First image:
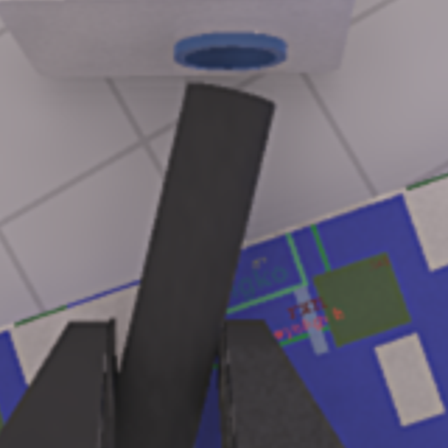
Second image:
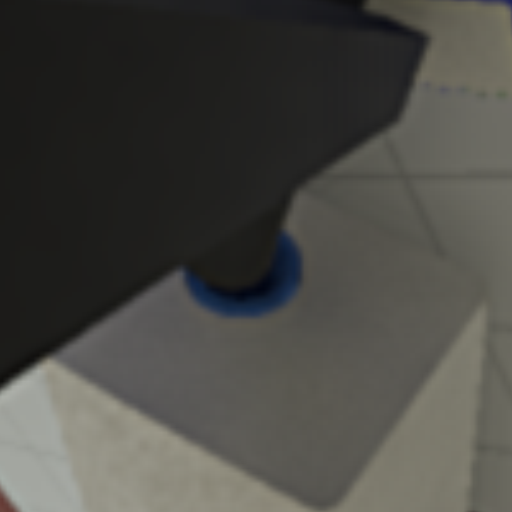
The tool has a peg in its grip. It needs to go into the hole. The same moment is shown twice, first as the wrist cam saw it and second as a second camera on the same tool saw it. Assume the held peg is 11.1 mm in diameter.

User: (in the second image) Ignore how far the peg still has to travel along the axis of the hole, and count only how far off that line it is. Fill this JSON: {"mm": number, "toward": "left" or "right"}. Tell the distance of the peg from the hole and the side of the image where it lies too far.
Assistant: {"mm": 2, "toward": "left"}
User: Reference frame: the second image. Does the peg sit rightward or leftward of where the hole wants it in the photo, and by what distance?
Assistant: Leftward, 2 mm
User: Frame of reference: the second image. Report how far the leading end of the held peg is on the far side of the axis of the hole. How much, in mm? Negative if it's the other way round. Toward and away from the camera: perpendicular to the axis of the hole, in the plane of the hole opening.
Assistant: -2
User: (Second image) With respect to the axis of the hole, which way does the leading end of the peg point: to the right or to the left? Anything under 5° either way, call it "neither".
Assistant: left
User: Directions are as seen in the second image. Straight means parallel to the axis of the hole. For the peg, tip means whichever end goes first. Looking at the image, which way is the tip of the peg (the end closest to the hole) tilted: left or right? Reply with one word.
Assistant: left
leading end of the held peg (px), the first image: (231, 94)
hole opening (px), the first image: (230, 58)
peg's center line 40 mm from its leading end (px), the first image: (154, 418)
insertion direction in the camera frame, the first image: [0.00, -1.00, 0.08]
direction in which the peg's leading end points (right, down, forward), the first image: [0.23, -0.97, -0.02]
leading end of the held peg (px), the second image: (223, 247)
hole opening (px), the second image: (241, 262)
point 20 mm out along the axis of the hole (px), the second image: (233, 132)
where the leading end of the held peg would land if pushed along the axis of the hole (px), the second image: (226, 278)
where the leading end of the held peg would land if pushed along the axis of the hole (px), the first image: (231, 52)
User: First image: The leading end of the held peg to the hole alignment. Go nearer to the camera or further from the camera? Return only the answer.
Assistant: further
